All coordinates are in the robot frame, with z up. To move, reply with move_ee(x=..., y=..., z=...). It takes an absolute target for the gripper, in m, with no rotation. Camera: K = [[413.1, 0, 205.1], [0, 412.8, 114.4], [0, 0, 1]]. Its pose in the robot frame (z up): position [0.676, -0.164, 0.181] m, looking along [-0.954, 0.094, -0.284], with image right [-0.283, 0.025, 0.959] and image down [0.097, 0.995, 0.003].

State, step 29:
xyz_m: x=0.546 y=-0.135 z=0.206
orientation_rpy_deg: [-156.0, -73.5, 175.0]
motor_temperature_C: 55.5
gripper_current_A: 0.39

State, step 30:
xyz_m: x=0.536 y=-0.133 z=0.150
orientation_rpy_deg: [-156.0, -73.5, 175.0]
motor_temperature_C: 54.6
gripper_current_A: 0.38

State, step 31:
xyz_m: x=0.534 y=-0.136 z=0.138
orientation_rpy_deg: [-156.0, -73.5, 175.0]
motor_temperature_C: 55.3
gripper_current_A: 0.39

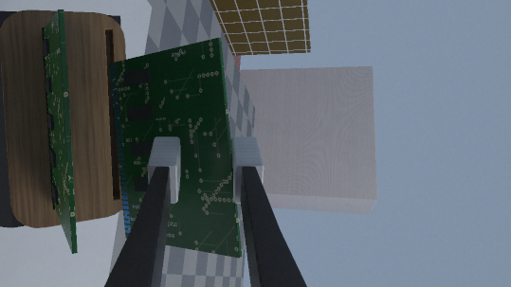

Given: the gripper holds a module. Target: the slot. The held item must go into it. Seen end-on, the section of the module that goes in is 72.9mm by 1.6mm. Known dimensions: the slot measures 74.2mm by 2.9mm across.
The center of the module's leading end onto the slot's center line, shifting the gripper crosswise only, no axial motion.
move_ee(x=0.534, y=-0.150, z=0.138)
